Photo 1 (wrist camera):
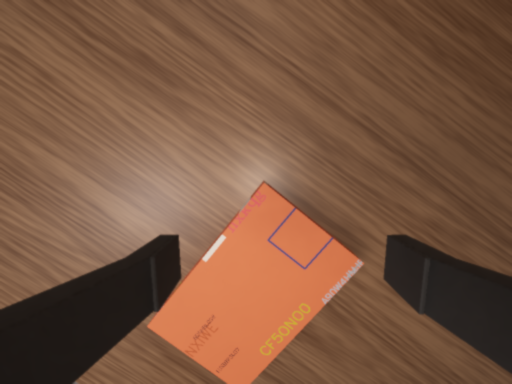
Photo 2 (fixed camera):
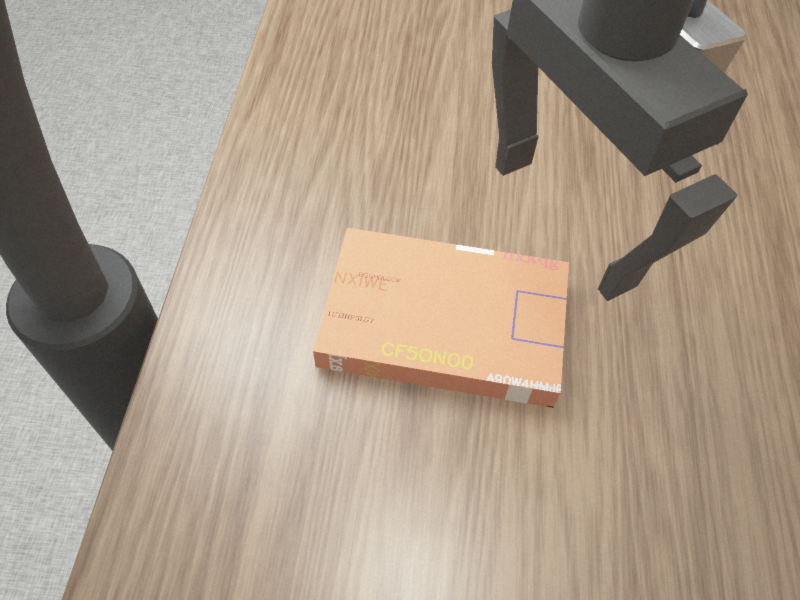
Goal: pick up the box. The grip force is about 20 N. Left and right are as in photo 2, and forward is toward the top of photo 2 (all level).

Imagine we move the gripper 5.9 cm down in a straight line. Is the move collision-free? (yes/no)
yes
